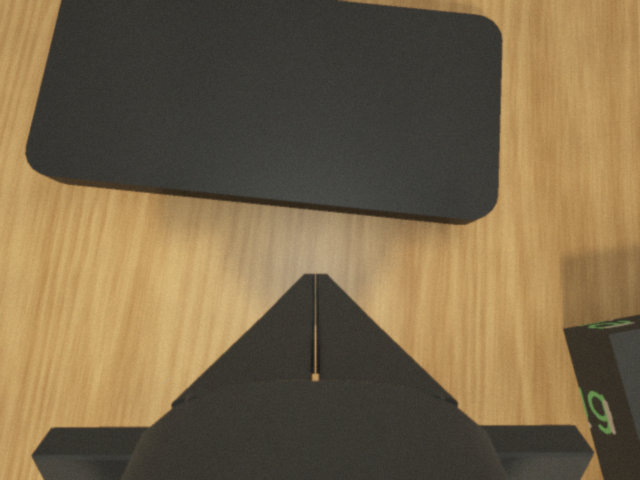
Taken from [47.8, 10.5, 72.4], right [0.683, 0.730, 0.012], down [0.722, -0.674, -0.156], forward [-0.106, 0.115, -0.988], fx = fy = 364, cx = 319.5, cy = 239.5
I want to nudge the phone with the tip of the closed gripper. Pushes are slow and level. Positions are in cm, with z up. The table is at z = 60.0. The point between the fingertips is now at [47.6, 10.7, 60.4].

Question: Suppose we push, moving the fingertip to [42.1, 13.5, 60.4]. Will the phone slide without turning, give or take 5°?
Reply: Yes.

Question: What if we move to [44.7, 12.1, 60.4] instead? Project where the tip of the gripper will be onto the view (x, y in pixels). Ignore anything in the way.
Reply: [289, 196]

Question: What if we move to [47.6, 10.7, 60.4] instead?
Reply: [316, 289]

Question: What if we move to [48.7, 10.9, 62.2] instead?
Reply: [350, 311]
